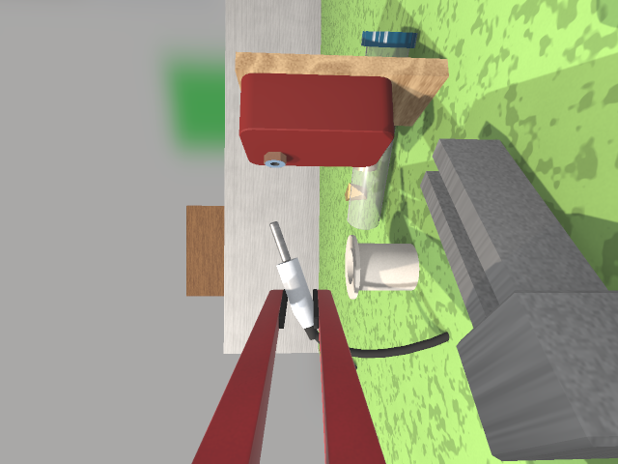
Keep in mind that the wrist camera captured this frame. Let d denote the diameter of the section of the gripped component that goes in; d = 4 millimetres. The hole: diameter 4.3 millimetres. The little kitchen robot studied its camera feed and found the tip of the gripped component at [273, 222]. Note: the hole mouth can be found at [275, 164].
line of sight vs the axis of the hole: 68°
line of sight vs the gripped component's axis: 86°
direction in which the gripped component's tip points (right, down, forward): [-0.33, -0.94, 0.00]
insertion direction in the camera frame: [0.00, -0.99, 0.17]
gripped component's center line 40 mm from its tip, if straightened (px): [271, 317]
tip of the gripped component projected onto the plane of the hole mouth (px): [274, 159]
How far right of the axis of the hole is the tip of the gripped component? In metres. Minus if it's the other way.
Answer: -0.0003
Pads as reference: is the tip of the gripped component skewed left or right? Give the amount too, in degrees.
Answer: left, 20°
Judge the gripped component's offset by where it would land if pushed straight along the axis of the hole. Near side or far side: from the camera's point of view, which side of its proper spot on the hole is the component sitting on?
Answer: Near side
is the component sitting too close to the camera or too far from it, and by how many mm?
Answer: too close to the camera, 5.3 mm
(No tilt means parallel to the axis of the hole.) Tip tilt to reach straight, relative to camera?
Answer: 7° away from the camera.
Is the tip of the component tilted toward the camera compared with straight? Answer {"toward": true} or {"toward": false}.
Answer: {"toward": true}
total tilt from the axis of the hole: 22°
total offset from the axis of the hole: 0.0053 m
